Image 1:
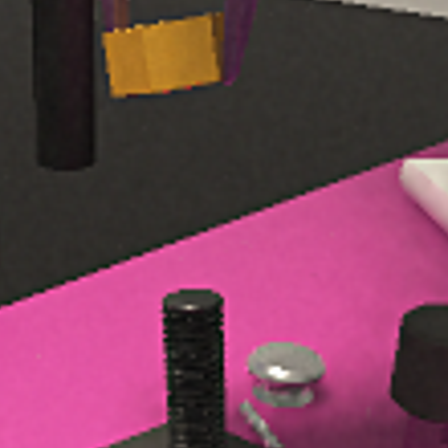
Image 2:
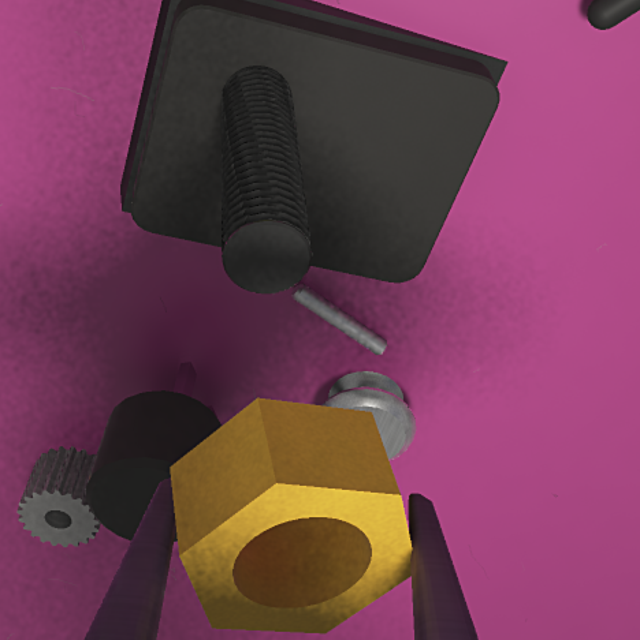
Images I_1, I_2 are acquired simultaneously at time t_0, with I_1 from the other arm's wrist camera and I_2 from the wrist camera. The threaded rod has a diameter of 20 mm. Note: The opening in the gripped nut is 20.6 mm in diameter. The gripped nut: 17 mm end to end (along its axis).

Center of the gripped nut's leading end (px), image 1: (176, 85)
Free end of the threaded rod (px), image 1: (192, 297)
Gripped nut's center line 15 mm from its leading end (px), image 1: (169, 29)
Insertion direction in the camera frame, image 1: [0.07, 0.91, 0.42]
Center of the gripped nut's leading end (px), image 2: (282, 476)
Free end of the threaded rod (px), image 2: (267, 260)
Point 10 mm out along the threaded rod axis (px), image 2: (269, 288)
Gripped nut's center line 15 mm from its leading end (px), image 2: (300, 553)
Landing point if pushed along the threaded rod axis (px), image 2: (267, 246)
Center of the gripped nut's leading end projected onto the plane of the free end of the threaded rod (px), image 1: (185, 300)
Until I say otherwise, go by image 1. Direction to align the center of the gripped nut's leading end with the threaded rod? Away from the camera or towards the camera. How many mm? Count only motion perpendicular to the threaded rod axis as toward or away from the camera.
Away, 3 mm
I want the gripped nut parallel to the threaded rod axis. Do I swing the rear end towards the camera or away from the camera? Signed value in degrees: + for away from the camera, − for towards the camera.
-4
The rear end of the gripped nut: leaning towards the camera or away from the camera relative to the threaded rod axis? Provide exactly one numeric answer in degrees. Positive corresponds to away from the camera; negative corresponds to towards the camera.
4
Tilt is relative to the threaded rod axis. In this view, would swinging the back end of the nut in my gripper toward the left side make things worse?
Yes
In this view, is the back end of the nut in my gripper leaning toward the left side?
Yes
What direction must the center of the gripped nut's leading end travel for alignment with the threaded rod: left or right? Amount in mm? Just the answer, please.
Right, 2 mm
